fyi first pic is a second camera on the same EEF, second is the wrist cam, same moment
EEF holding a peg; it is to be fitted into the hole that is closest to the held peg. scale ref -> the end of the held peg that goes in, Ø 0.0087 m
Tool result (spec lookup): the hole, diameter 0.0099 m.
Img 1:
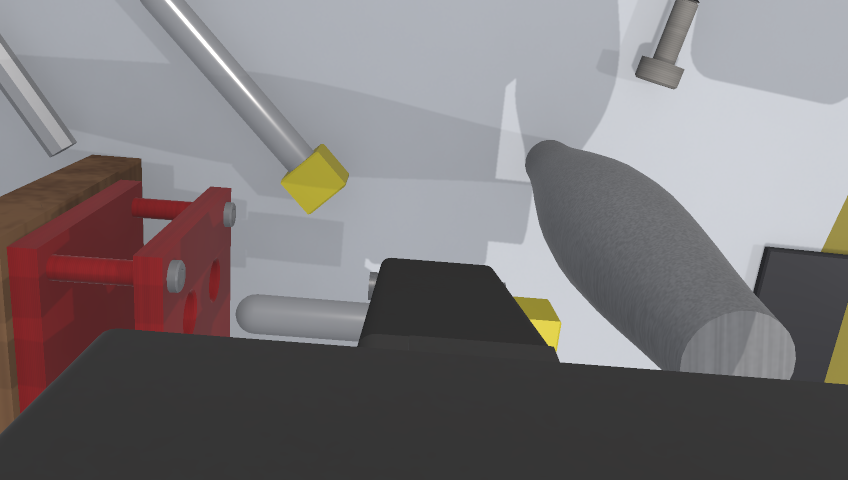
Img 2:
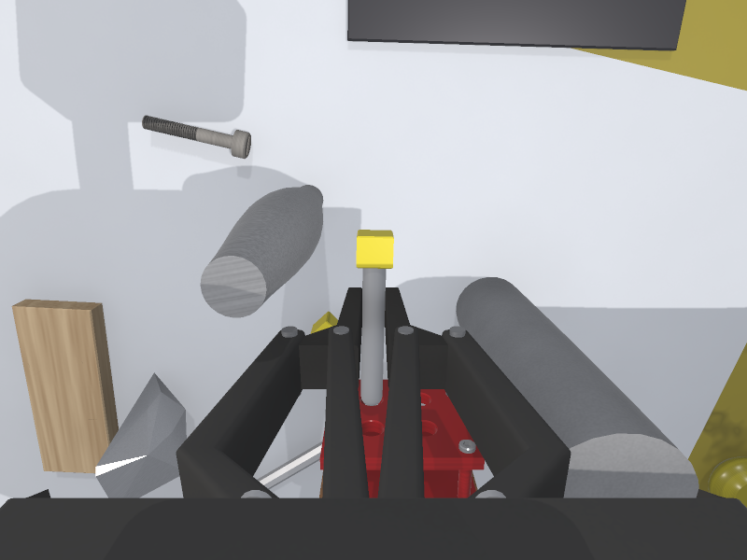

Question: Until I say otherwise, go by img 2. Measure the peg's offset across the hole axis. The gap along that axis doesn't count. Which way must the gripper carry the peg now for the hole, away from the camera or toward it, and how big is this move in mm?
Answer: Toward the camera, 3 mm.
